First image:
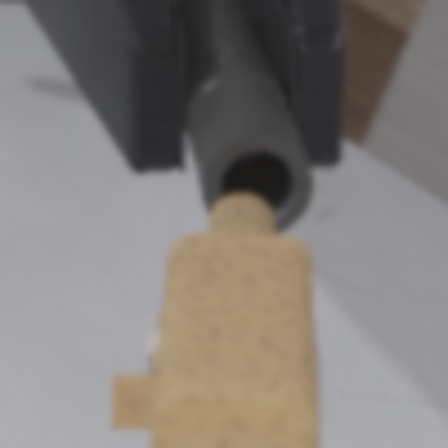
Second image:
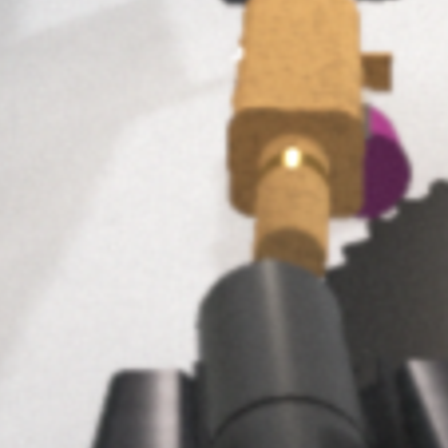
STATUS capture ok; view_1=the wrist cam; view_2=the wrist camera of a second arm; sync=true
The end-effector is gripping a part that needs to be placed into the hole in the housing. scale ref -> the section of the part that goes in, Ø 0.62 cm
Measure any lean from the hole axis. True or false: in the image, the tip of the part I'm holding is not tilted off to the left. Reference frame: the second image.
False
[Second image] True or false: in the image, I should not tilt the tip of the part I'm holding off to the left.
True
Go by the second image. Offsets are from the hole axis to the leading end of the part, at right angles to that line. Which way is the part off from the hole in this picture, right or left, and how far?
Right, 2.5 mm
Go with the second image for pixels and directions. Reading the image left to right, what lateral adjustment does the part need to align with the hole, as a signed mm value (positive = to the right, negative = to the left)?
-2.5 mm
